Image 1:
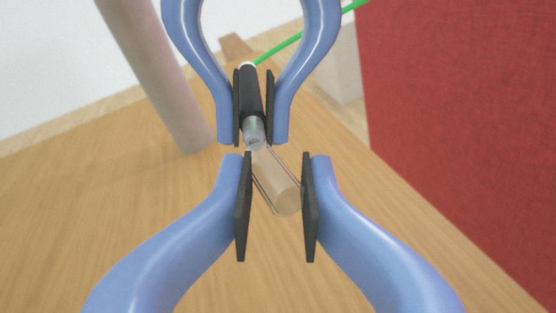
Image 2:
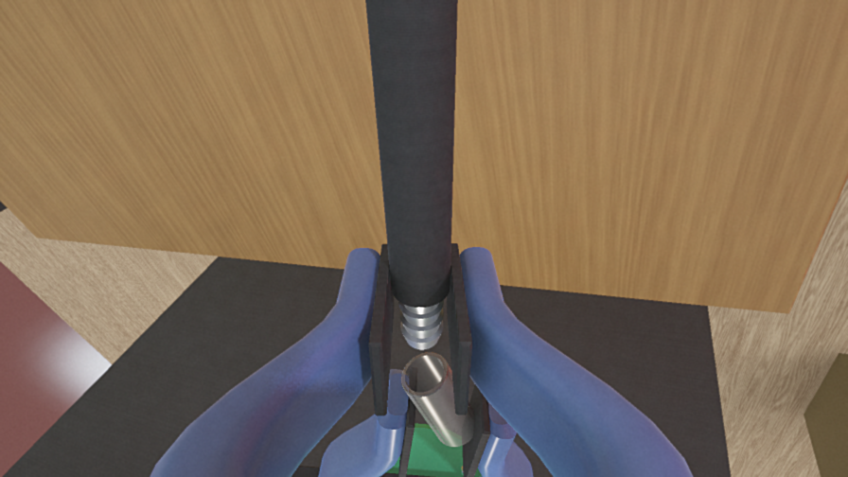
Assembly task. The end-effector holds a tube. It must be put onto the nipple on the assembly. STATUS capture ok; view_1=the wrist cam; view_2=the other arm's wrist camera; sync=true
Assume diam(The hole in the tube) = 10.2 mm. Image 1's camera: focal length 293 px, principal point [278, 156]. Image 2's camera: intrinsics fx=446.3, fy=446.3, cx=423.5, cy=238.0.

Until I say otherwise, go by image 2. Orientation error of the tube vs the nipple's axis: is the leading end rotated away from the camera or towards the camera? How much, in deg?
0°
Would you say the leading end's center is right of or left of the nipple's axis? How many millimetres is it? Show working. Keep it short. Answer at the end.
Leading end at [424, 373], nipple at [422, 336]
Gap along the axis ≈ 12.1 mm
Pushed straight on, it lands at [423, 342]
Its miss has a component of 0.7 px right
Scale that way ≈ 4.35 px/mm
Offset = 0.7 / 4.35 = 0.2 mm
Answer: Right, 0.2 mm
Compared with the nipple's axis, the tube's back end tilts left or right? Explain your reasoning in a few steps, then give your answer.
Leading end at [424, 373]
20 mm back along its center line: [449, 413]
If it were straight, that would be at [425, 416]
The difference has a component of 23.7 px right
At about 3.66 px/mm, that's 23.7 / 3.66 = 6.5 mm
Its back end leans asin(6.5 / 20) = 19° that way, so its leading end points left
Answer: Right
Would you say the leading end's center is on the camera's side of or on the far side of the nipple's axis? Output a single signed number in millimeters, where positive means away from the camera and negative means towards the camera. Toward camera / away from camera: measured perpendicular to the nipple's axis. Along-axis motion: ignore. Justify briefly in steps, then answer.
Image 2: leading end at [424, 373], nipple at [422, 336]
Image 1: leading end at [256, 156], nipple at [254, 143]
Let g be the gap along the axis, d the offset away from image 2's camera, and s the offset to the right in image 2
s ≈ 0.2 mm
In image 2 it looks 8.9 mm out along the axis: 0.63 g - 0.78 d = 8.9
In image 1 it looks 4.8 mm out along the axis: 0.51 g + 0.85 d + 0.1 s = 4.8
Solving: g = 12.1 mm, d = -1.6 mm
Answer: -1.6
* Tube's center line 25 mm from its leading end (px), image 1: [287, 198]
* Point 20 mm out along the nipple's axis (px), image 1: [257, 172]
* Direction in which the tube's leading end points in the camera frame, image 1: [-0.43, -0.52, 0.74]
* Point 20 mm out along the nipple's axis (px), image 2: [423, 385]
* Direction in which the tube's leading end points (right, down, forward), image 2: [-0.34, -0.72, -0.60]
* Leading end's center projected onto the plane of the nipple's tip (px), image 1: [255, 139]
